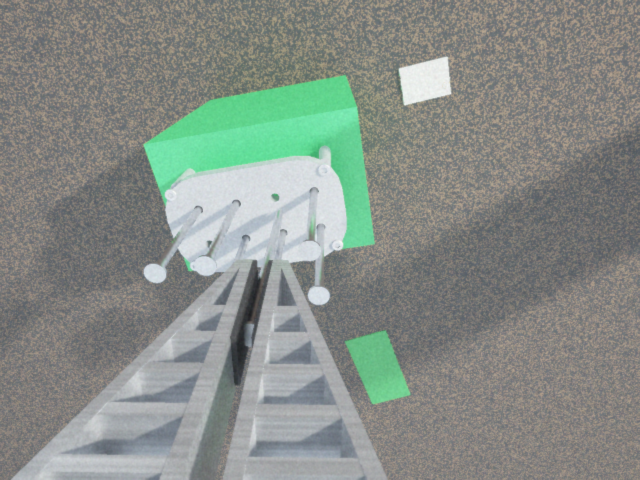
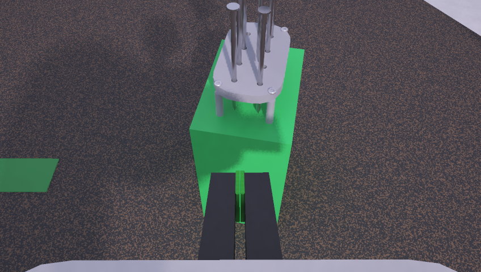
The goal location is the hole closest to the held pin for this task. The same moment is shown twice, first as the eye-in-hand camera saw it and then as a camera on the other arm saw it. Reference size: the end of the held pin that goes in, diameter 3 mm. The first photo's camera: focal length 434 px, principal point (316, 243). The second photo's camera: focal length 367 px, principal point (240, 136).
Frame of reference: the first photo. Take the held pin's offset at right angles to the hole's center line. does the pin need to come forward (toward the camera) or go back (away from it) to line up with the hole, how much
forward, 2.1 mm

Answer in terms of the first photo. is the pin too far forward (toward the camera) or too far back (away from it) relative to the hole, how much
too far back, 2.1 mm

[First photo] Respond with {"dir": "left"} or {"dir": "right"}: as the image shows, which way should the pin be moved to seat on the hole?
{"dir": "left"}
